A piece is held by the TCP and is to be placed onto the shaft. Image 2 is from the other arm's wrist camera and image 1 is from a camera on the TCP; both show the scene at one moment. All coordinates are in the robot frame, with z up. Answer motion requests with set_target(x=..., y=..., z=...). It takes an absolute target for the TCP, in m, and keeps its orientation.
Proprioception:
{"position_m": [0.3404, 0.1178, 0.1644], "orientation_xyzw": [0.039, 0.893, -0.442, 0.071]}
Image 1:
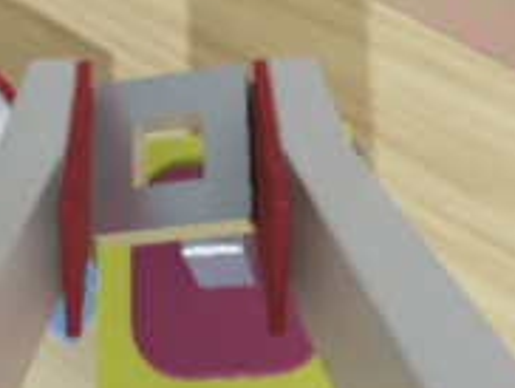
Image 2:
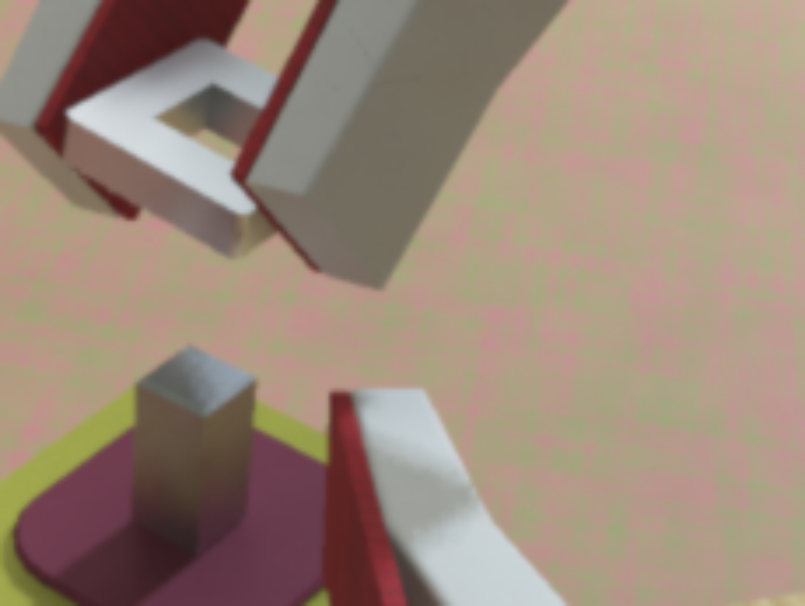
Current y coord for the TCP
0.1178

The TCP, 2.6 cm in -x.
set_target(x=0.3144, y=0.1178, z=0.1644)
